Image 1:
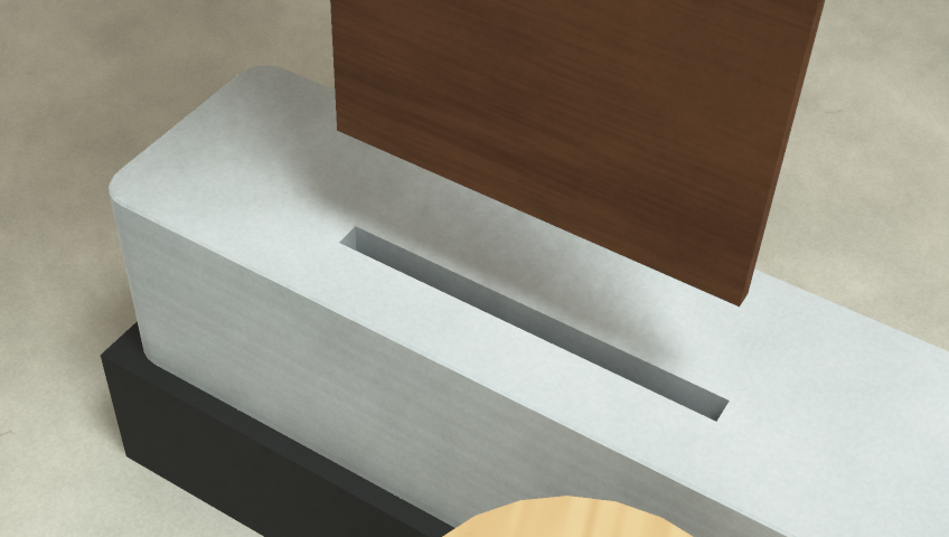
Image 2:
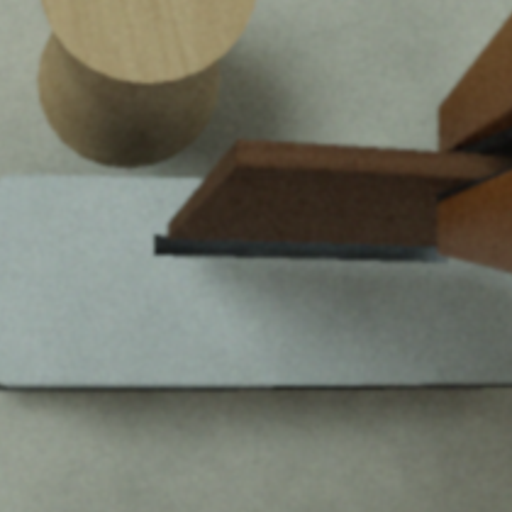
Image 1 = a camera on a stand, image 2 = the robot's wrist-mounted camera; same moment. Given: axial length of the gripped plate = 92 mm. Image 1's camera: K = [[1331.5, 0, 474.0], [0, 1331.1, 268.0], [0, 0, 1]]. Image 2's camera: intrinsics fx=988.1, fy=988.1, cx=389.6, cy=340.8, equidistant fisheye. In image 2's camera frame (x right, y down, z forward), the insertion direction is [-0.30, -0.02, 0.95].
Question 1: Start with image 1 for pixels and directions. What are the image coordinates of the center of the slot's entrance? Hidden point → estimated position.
(524, 317)
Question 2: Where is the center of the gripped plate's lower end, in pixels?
(531, 208)
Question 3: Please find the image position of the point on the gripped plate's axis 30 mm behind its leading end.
(546, 37)
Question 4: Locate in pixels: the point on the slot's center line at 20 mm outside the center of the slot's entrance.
(532, 226)
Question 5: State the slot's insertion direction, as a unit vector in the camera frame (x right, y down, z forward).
[-0.03, 0.70, 0.71]
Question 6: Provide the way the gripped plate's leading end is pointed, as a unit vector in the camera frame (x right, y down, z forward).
[-0.03, 0.70, 0.71]
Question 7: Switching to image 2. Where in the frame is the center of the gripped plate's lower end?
(332, 236)
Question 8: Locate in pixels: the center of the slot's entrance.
(305, 248)
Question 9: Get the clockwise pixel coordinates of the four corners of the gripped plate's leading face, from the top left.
(166, 224), (485, 235), (485, 248), (166, 239)
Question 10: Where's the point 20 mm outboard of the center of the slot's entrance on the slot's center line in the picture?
(327, 241)
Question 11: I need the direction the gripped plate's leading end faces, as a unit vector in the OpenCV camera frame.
[-0.30, -0.02, 0.95]
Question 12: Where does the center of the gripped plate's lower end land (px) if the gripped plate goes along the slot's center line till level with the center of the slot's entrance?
(306, 245)
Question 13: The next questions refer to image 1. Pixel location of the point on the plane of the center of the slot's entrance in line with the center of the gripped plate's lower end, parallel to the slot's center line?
(521, 320)
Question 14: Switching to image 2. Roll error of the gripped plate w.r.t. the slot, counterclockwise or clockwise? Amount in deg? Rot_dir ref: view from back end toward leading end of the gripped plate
0°
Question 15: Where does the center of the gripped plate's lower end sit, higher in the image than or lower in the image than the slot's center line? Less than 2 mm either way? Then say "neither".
neither
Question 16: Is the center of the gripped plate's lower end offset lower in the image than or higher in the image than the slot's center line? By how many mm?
higher, 0.9 mm
